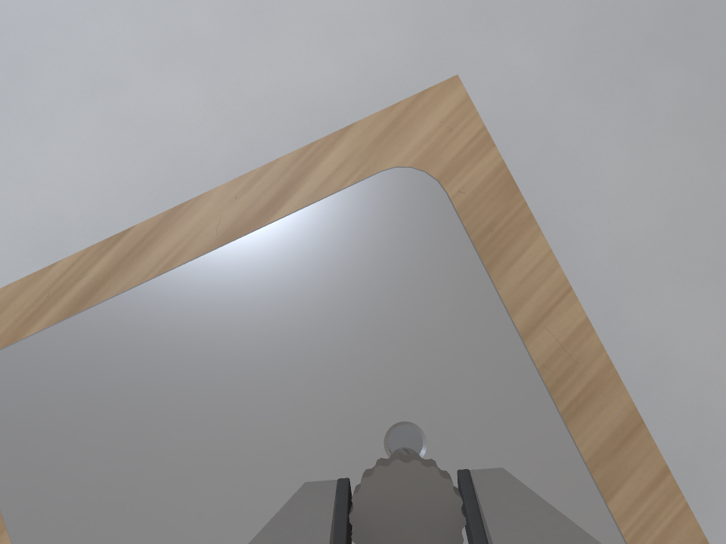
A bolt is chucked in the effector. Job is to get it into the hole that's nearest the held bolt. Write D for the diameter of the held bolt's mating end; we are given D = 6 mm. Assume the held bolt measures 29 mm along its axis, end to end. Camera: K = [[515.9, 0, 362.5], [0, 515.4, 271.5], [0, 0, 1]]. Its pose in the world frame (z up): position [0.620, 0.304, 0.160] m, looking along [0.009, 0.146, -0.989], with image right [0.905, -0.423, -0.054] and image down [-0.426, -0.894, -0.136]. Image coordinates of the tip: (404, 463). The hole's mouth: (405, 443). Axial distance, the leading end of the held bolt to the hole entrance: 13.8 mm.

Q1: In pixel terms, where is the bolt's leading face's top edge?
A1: (404, 447)
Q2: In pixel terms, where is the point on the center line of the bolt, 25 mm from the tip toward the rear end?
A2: (406, 508)
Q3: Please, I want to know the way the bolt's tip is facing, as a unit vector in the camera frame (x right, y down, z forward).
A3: [0.07, 0.13, 0.99]
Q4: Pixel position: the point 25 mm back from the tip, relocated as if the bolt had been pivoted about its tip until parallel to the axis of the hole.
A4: (409, 508)
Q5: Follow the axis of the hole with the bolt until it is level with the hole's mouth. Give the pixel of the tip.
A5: (402, 448)
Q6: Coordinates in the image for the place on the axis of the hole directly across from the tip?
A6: (407, 458)
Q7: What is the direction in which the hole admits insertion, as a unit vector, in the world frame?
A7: [0.00, 0.00, -1.00]
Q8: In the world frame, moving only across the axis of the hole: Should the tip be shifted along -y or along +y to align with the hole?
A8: +y
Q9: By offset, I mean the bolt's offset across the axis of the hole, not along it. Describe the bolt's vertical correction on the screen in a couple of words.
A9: Move it up
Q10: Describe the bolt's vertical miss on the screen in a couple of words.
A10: Too far down
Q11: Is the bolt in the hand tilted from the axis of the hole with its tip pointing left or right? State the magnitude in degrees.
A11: Right, 1°
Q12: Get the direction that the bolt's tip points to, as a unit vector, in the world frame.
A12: [0.02, -0.01, -1.00]
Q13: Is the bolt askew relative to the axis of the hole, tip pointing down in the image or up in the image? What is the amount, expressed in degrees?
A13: 0°
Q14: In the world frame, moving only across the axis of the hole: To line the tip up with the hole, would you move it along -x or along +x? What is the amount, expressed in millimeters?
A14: +x, 0.9 mm
